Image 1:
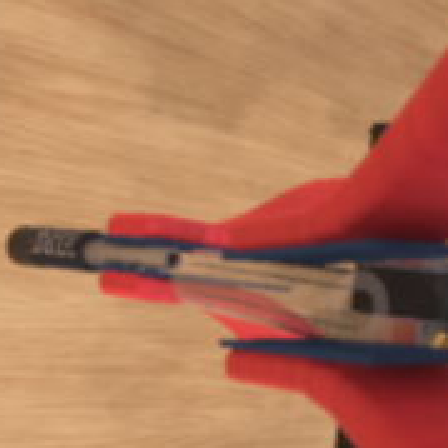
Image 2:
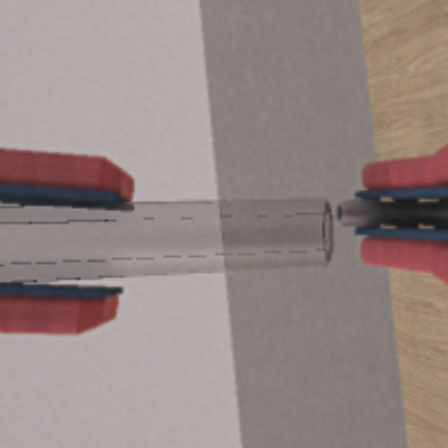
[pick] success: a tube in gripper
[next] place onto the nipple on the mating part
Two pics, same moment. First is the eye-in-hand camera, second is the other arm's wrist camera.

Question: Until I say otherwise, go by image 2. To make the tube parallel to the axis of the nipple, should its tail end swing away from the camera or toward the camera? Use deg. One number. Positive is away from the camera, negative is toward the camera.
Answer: -10

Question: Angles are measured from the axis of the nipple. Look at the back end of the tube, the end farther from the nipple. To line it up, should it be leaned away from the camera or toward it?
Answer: Toward it

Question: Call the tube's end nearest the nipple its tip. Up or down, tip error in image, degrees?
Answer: Up 2°

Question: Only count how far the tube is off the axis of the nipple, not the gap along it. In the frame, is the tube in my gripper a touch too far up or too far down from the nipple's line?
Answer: down

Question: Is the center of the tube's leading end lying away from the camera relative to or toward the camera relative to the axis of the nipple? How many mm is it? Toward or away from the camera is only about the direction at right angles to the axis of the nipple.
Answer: Toward, 2.9 mm

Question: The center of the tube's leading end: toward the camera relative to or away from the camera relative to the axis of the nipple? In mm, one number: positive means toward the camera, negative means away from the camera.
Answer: 2.9

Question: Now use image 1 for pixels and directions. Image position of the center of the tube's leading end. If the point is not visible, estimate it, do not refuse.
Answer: (197, 278)

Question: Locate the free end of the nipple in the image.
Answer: (173, 259)

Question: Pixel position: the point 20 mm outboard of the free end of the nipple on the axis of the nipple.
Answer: (261, 267)

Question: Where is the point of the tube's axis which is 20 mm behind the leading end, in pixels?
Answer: (265, 291)

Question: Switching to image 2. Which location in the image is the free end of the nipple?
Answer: (339, 212)

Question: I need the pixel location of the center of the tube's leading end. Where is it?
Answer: (327, 231)

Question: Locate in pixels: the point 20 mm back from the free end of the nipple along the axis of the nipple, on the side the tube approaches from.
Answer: (176, 211)

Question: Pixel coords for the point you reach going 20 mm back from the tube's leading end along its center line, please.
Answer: (154, 238)

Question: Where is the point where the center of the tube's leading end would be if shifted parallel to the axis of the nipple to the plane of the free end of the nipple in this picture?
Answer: (347, 231)

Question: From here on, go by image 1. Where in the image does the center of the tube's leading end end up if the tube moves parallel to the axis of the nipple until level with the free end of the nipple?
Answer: (187, 277)
